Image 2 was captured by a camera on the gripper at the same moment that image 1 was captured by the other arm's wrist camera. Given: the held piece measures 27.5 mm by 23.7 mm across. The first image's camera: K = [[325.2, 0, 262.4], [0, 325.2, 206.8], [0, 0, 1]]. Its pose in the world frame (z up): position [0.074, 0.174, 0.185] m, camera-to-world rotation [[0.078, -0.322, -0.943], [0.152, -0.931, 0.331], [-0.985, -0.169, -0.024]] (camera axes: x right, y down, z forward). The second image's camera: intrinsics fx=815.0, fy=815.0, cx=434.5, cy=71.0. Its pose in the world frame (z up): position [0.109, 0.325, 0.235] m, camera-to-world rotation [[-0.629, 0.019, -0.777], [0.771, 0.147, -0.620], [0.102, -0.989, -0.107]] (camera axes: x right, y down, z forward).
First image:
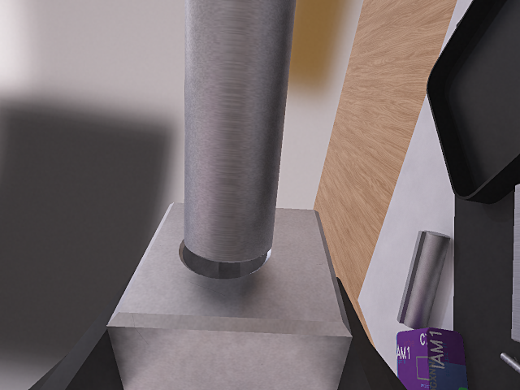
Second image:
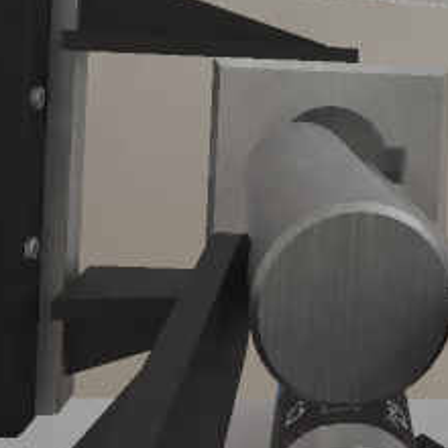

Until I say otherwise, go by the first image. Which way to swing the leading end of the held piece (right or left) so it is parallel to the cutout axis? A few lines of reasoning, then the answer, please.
Leading end at (228, 243)
50 mm back along its center line: (239, 40)
If it were straight, that would be at (229, 37)
The difference has a component of 10.9 px right
At about 4.78 px/mm, that's 10.9 / 4.78 = 2.3 mm
Its rear end leans asin(2.3 / 50) = 3° that way, so its leading end points left
=> Right

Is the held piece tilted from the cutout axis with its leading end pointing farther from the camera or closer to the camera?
Closer

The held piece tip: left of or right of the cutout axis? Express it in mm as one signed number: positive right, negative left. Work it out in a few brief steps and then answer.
Leading end at (228, 243), cutout at (225, 247)
Gap along the axis ≈ 6.2 mm
Pushed straight in, it lands at (228, 261)
Its miss has a component of 3.1 px right
Scale that way ≈ 3.46 px/mm
Offset = 3.1 / 3.46 = 0.9 mm
=> 0.9

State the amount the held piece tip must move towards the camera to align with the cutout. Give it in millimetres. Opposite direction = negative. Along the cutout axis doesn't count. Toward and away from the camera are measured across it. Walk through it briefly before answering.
Leading end at (228, 243), cutout at (225, 247)
Gap along the axis ≈ 6.2 mm
Pushed straight in, it lands at (228, 261)
Its miss has a component of 13.8 px closer to the camera
Scale that way ≈ 2.15 px/mm
Offset = 13.8 / 2.15 = 6.4 mm
=> -6.4

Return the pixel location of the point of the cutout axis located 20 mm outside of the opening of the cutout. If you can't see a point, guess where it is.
(225, 187)

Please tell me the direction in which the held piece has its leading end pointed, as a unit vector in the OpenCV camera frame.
[-0.08, 0.94, 0.32]

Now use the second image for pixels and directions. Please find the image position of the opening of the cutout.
(330, 165)

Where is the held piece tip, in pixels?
(299, 174)

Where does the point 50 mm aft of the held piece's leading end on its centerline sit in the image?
(320, 223)

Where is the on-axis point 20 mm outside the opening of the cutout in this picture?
(321, 176)

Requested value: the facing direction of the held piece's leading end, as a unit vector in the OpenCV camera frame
[-0.23, -0.04, 0.97]

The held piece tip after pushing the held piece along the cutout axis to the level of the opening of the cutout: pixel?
(302, 170)

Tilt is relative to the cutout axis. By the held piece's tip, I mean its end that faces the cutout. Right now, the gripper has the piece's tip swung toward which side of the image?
Left
